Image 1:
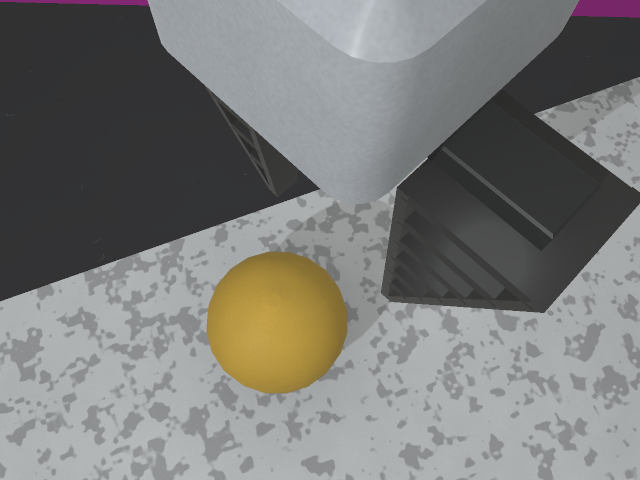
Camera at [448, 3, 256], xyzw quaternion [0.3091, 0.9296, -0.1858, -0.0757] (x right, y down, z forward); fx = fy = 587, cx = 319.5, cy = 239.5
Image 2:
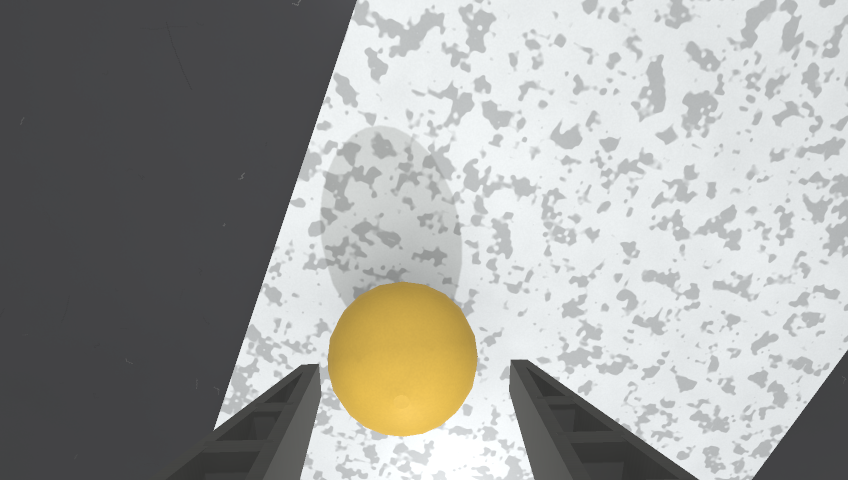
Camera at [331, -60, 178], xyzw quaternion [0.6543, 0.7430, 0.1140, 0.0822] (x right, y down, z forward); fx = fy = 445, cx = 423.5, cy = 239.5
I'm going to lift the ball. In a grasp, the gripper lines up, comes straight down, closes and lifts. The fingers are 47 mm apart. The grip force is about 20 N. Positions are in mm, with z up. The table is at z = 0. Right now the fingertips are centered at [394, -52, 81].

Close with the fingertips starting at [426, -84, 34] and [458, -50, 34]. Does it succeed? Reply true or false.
false

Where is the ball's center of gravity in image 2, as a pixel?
[403, 355]
